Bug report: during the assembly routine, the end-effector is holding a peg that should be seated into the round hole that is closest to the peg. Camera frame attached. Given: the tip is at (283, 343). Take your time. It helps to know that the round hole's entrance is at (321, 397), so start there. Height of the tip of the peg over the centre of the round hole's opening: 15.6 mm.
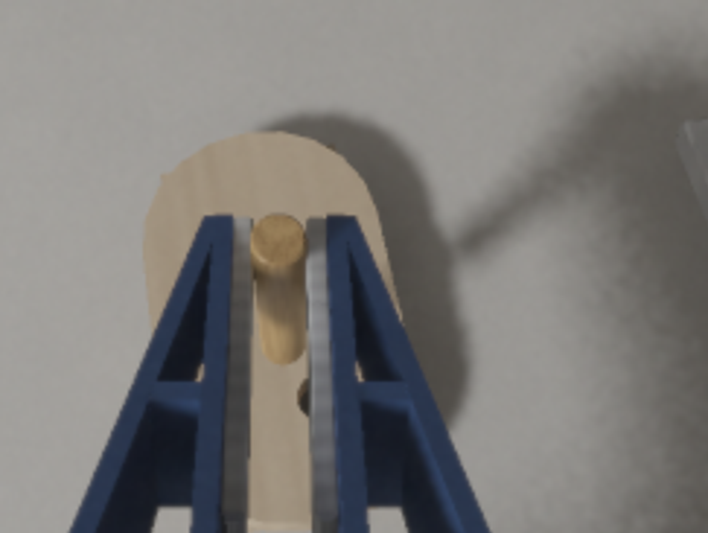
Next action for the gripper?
Swing the peg's back end 2° to the left and 4° away from the viewer, pivoting on its tip. Move the peg 4 mm to the right and 2 mm toward the viewer. Then slide it straight in.
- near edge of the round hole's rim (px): (324, 421)
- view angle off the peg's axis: 17°
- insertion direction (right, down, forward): [0.06, 0.56, 0.82]
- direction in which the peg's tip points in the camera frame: [0.02, 0.51, 0.86]
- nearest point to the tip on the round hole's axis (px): (316, 355)
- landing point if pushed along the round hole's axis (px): (290, 385)
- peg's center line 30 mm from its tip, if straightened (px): (265, 236)
